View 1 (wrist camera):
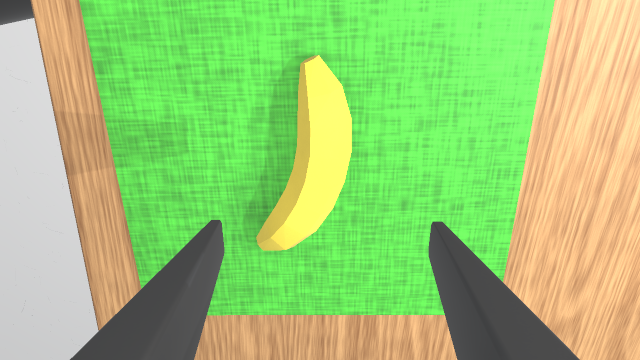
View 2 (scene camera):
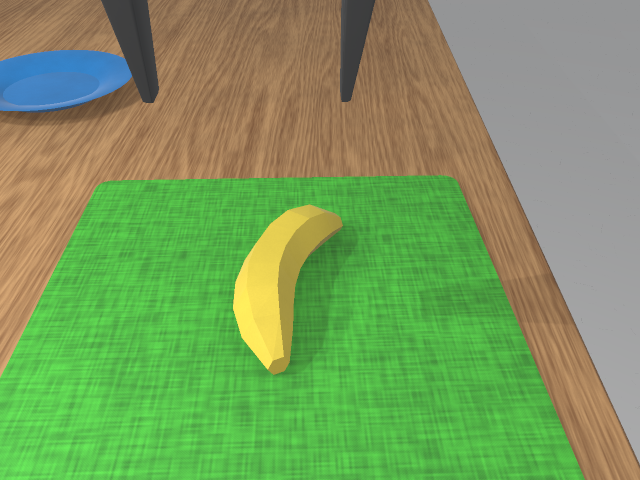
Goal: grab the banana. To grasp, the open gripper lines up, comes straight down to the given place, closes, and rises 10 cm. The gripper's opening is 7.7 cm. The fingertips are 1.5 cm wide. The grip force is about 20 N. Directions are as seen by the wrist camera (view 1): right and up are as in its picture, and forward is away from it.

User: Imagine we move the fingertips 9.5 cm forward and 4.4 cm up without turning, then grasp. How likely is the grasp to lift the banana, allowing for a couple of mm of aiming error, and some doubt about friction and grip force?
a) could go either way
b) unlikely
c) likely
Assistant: a

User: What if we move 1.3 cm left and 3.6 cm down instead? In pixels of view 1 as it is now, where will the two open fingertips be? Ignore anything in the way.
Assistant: (188, 332) and (394, 334)

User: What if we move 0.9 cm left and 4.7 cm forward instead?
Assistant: (223, 224) and (386, 225)

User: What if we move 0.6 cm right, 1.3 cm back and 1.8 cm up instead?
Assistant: (233, 189) and (456, 190)

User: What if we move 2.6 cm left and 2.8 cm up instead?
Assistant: (154, 161) and (361, 162)

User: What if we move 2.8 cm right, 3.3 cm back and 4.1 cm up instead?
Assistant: (291, 114) and (545, 115)

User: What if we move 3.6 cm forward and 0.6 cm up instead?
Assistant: (239, 214) and (411, 215)

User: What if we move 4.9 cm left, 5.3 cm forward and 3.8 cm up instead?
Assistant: (143, 145) and (302, 146)
